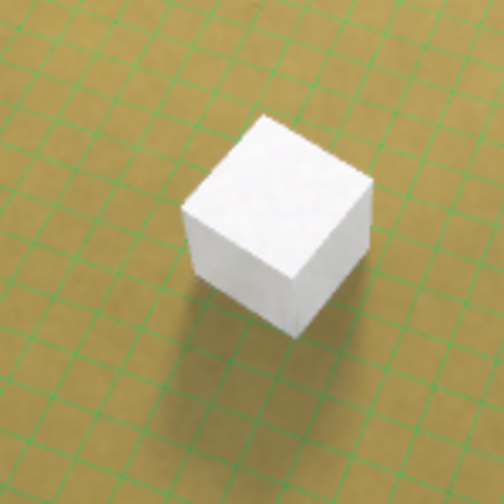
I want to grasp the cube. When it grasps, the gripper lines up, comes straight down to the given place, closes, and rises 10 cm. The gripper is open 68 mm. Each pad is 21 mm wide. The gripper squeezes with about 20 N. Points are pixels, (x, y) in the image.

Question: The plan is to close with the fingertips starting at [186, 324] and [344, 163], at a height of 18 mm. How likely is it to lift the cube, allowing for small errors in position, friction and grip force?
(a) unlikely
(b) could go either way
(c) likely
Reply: c
